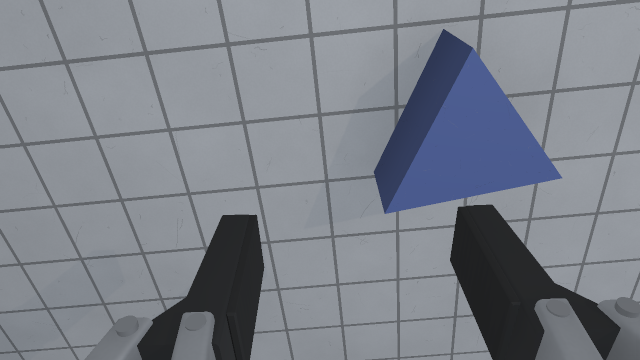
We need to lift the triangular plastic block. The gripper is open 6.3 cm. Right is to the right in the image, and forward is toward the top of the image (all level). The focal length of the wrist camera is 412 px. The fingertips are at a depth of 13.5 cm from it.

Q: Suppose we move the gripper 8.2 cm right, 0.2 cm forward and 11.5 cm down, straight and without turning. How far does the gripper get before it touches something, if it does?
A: About 5.7 cm

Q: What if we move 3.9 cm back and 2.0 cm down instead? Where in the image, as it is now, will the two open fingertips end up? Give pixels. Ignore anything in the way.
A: (273, 284) and (423, 278)

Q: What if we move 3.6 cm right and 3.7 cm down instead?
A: (359, 184) and (515, 178)
